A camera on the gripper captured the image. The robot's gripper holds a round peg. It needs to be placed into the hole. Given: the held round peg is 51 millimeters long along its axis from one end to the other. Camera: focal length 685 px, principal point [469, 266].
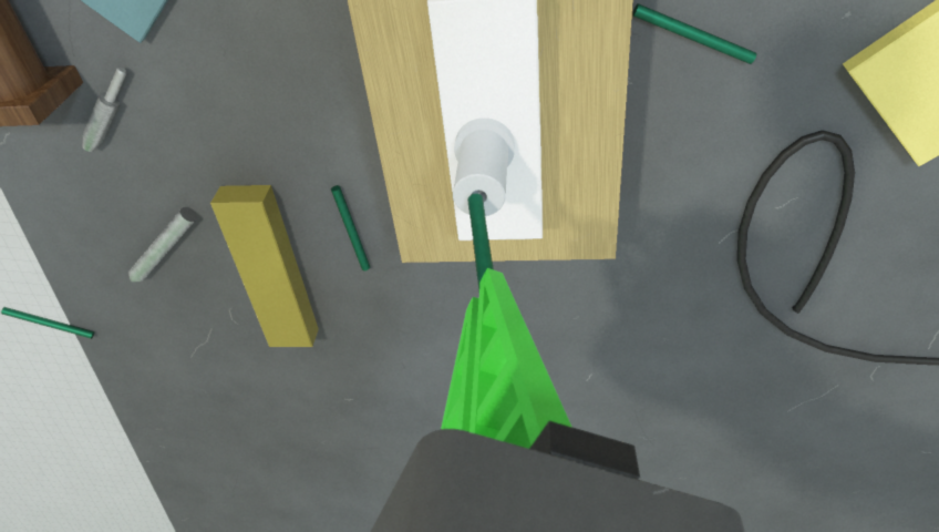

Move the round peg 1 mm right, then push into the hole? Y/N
No. Swing the round peg's back end 10° left and 4° towards the camera, pivoting on its leading end. Then make that move, and guide it straight in.
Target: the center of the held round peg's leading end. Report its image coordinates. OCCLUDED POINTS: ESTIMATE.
[475, 199]
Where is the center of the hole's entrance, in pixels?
[478, 196]
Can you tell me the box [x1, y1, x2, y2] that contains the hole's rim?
[470, 190, 487, 203]
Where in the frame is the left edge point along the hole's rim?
[470, 196]
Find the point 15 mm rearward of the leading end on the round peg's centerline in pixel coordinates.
[479, 233]
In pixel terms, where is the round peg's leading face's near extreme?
[476, 193]
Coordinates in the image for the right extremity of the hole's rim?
[487, 197]
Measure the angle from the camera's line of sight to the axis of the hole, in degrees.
36
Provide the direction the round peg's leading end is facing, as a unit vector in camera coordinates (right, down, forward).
[-0.09, -0.72, 0.69]
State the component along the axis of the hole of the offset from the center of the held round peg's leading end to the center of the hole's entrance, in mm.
2
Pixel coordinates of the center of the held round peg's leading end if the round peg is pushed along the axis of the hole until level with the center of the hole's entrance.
[475, 195]
